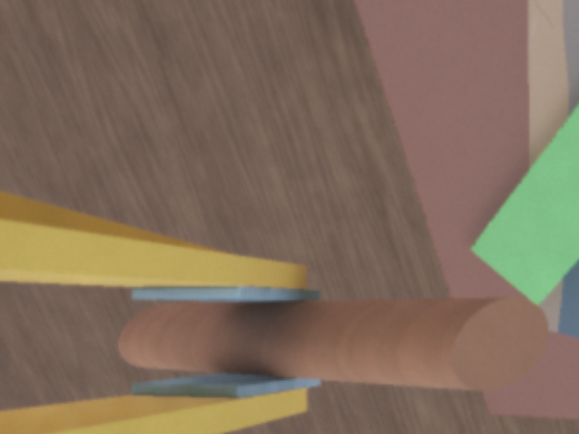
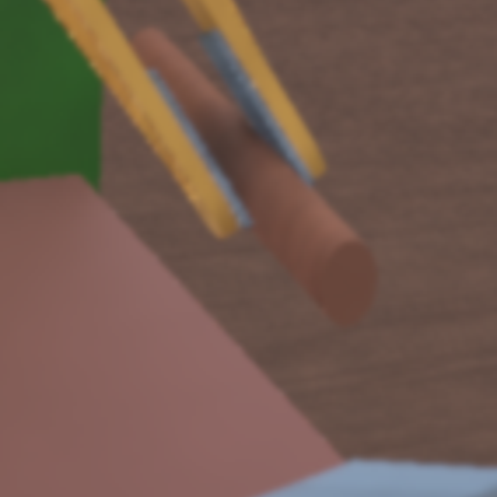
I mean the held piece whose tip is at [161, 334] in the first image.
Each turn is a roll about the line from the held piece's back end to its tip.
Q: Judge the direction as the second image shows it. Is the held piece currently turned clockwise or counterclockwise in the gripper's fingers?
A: clockwise
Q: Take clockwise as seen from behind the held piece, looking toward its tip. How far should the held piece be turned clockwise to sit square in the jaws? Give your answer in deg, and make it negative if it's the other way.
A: 17.1
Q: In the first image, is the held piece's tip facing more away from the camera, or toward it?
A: away
